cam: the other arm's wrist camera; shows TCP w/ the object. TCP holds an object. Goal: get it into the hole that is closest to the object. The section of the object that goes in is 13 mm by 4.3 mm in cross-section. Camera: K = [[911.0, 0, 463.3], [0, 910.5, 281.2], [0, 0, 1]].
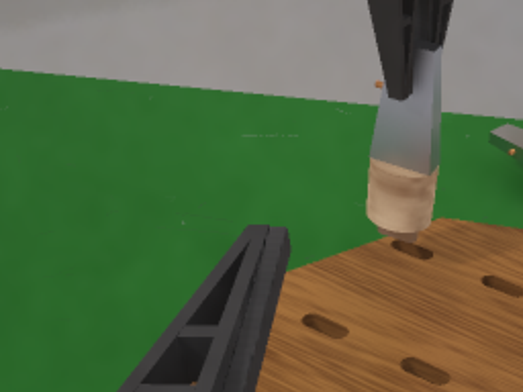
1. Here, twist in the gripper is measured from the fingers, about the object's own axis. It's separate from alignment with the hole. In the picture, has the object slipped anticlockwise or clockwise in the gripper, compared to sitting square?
anticlockwise

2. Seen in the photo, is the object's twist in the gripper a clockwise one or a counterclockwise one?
It's a counterclockwise twist.

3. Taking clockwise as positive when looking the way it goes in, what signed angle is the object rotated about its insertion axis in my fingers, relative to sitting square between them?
-8.9°

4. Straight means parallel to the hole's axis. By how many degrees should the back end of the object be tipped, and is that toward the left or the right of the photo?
2.4°, toward the left.

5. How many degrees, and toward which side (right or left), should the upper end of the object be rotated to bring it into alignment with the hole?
2.4° to the left

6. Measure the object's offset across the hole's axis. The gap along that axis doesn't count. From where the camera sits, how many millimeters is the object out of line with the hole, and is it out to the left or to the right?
4.8 mm, to the left

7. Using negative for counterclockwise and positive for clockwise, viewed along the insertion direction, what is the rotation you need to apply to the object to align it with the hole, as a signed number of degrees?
+8.9°

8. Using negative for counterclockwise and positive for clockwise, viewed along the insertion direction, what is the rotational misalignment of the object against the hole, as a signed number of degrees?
-8.9°

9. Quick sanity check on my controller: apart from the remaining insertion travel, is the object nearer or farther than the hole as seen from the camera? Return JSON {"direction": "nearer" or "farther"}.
{"direction": "nearer"}

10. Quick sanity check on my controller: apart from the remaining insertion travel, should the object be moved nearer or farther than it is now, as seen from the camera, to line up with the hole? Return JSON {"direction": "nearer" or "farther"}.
{"direction": "farther"}

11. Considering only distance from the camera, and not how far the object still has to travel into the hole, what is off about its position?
It is too close to the camera
